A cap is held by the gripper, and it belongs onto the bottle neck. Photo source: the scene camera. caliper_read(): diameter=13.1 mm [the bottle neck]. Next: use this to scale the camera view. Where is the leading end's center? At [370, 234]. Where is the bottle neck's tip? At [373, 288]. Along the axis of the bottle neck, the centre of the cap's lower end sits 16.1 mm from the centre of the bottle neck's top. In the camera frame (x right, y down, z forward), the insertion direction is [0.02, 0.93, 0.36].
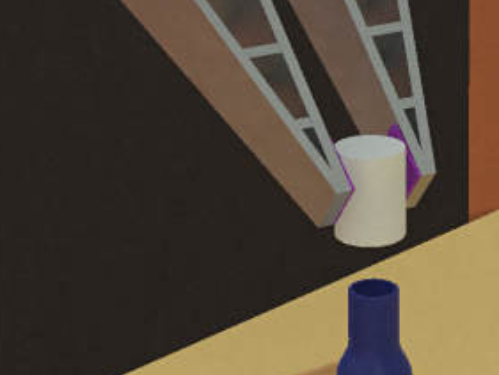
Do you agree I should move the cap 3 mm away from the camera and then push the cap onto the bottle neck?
Yes. It's already straight, so go ahead.
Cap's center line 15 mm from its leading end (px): [369, 177]
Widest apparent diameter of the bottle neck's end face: 51 px
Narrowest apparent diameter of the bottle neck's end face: 20 px
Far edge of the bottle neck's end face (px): [373, 278]
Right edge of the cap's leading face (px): [405, 233]
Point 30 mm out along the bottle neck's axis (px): [372, 177]
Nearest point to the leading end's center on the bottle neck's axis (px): [372, 229]
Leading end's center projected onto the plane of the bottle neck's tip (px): [371, 293]
